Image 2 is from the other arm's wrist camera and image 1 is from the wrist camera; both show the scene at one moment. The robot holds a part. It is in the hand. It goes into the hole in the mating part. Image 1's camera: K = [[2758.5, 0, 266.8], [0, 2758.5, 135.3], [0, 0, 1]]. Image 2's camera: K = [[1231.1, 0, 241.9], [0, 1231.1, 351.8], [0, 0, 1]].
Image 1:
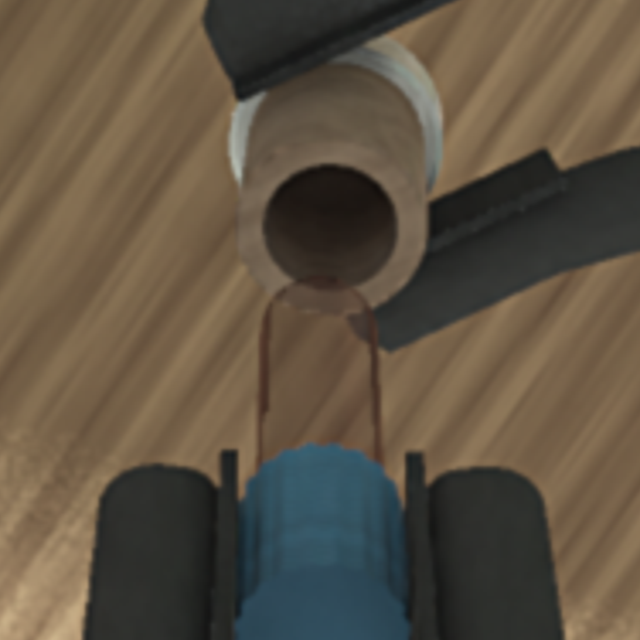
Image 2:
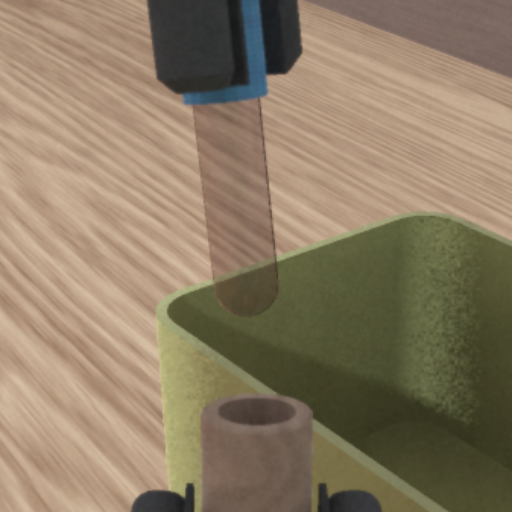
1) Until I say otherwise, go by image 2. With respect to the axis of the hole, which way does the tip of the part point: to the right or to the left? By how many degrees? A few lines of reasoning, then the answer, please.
Tip at (249, 315)
20 mm back along its center line: (233, 165)
If it were straight, that would be at (250, 164)
The difference has a component of 16.9 px to the left
At about 7.8 px/mm, that's 16.9 / 7.8 = 2.2 mm
Its back end leans asin(2.2 / 20) = 6° that way, so its tip points to the right
Final answer: right, 6 deg
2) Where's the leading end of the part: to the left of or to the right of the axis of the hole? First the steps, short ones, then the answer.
Tip at (249, 315), hole at (256, 411)
Gap along the axis ≈ 13.2 mm
Pushed straight in, it lands at (249, 408)
Its miss has a component of 7.4 px to the left
Scale that way ≈ 7.36 px/mm
Offset = 7.4 / 7.36 = 1.0 mm
Final answer: left
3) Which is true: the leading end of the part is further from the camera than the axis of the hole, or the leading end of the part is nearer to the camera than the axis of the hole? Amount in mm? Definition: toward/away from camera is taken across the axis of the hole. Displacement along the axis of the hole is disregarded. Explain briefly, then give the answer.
Image 2: tip at (249, 315), hole at (256, 411)
Image 1: tip at (318, 307), hole at (330, 227)
Let g be the gap along the axis, d the offset away from image 2's camera, and s the offset to the right in image 2
s ≈ -1.0 mm
In image 2 it looks 12.8 mm out along the axis: 0.94 g + 0.35 d = 12.8
In image 1 it looks -0.5 mm across the axis (right is positive): -0.88 d - 0.47 s = -0.5
Solving: g = 13.2 mm, d = 1.1 mm
Final answer: further, 1.1 mm
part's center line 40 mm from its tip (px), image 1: (322, 616)
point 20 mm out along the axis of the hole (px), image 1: (323, 325)
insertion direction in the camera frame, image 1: [0.05, -0.32, 0.95]
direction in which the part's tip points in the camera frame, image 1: [0.01, -0.42, 0.91]
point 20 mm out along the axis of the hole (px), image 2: (257, 267)
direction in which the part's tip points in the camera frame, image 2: [0.11, 0.95, 0.29]
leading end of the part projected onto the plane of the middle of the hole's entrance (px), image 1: (322, 244)
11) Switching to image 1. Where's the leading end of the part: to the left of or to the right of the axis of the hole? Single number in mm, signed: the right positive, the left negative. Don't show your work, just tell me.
-0.5
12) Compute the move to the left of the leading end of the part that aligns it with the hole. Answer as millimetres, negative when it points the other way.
-0.5
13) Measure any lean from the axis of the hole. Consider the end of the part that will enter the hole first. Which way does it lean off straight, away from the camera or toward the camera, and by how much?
Toward the camera, 6°
